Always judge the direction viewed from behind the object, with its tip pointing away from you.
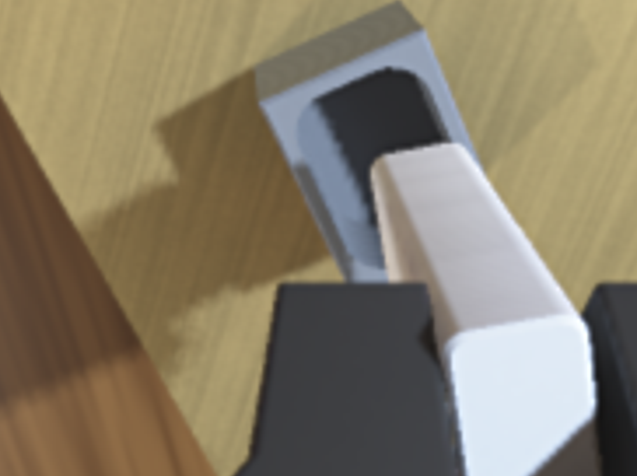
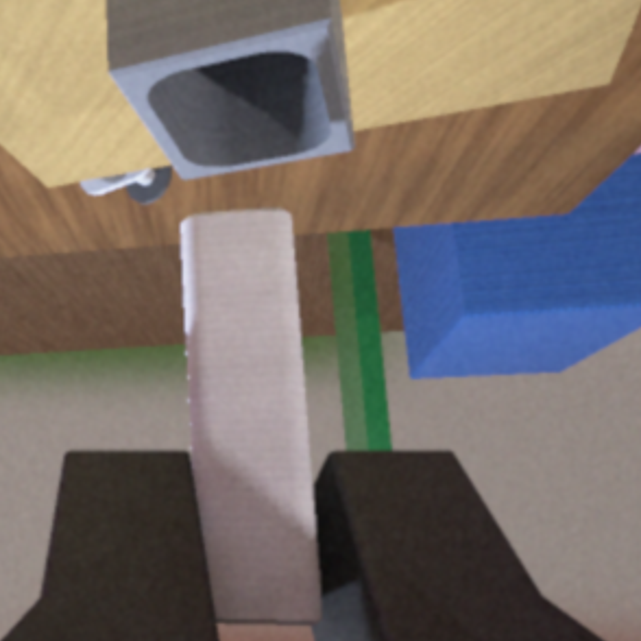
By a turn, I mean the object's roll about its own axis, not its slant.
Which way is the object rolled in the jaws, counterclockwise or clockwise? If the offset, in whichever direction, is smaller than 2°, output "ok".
counterclockwise
